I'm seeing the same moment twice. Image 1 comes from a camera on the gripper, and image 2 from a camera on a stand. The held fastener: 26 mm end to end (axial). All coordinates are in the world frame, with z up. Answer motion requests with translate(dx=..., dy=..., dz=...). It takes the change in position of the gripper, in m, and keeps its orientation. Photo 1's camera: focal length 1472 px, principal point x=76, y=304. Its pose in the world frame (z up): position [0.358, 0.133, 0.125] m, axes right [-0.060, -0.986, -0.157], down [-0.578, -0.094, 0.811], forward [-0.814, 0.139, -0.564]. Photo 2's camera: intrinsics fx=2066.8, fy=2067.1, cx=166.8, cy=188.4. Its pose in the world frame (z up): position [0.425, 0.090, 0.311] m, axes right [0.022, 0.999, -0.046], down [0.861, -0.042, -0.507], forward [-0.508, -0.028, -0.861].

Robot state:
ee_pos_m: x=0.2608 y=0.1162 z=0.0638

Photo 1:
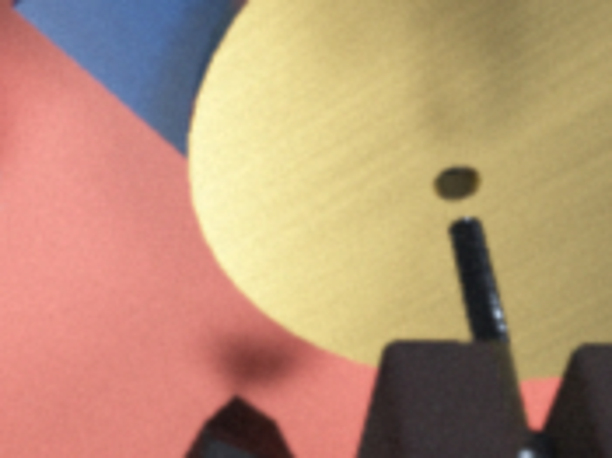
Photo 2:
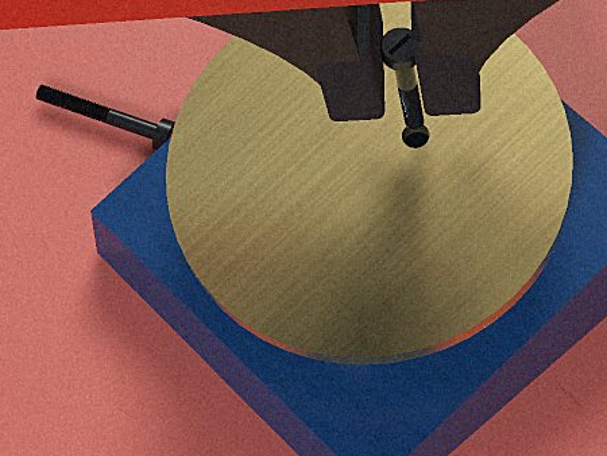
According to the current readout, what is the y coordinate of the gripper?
0.1162
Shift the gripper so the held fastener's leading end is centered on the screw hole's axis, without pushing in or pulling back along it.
translate(dx=-0.0004, dy=-0.0003, dz=0.0000)
